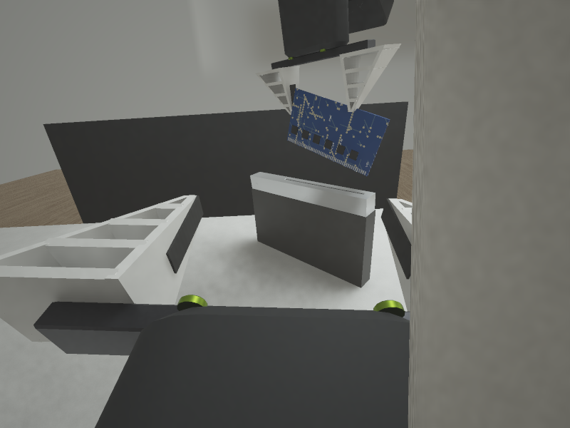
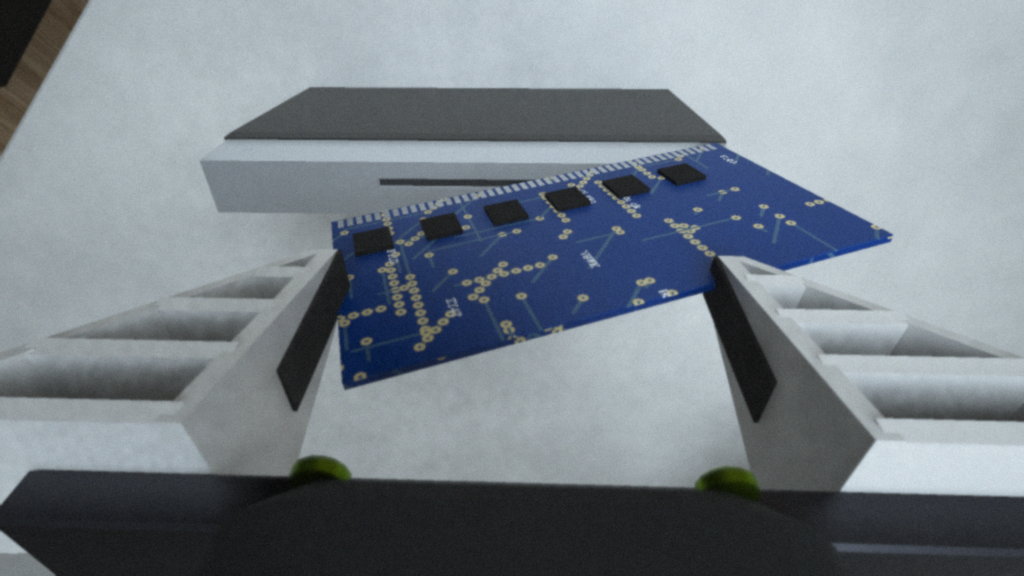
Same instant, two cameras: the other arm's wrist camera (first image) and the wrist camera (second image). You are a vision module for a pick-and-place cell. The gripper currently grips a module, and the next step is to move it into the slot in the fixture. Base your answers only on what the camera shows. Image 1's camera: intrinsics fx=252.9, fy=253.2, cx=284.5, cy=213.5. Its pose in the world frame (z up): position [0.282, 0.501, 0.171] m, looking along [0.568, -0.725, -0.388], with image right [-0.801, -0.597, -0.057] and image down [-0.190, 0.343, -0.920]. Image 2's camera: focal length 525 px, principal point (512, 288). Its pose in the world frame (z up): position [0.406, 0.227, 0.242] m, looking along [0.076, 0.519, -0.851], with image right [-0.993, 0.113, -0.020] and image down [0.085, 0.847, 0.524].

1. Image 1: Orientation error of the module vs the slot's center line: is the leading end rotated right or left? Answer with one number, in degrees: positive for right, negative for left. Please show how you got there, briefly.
Leading end at (324, 156)
50 mm back along its center line: (337, 105)
If it were straight, that would be at (321, 103)
The difference has a component of 15.4 px right
At about 1.11 px/mm, that's 15.4 / 1.11 = 13.9 mm
Its rear end leans asin(13.9 / 50) = 16° that way, so its leading end points left
So: -16
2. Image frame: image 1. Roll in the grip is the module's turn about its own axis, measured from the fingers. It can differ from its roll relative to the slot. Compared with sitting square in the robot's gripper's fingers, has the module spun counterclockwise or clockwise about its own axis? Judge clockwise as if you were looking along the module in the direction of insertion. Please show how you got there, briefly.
Across its leading end, its midline runs from (289, 140) to (364, 175)
Square in the fingers, that would run from (291, 140) to (363, 176)
So it's rolled about 5° counterclockwise
So: Counterclockwise
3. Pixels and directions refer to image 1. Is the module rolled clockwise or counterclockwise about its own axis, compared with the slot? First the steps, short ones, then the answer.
Across its leading end, its midline runs from (289, 140) to (364, 175)
Matched to the slot, that would run from (291, 140) to (363, 176)
So it's rolled about 4° counterclockwise
So: Counterclockwise
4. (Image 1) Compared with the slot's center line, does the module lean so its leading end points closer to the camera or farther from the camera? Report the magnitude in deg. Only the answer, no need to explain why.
10° farther
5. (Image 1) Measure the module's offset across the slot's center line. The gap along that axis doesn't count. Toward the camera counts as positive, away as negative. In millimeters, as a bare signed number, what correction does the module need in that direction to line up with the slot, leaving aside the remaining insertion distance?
11.8
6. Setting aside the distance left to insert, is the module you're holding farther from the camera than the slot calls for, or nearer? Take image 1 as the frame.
Farther
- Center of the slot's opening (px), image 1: (319, 185)
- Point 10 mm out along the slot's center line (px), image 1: (319, 176)
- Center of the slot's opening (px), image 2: (543, 184)
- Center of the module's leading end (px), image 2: (538, 181)
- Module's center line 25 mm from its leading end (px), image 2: (580, 228)
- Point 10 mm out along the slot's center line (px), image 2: (544, 199)
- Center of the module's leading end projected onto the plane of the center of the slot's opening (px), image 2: (536, 142)
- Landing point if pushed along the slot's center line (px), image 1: (325, 181)
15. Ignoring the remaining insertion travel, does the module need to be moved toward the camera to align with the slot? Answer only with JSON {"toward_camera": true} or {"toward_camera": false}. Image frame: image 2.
{"toward_camera": false}
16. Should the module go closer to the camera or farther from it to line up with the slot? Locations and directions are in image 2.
Farther
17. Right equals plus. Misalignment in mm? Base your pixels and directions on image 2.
-1.4 mm
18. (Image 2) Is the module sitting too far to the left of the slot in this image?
Yes
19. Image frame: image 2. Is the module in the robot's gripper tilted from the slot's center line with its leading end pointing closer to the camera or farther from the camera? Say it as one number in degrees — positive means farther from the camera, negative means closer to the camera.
0
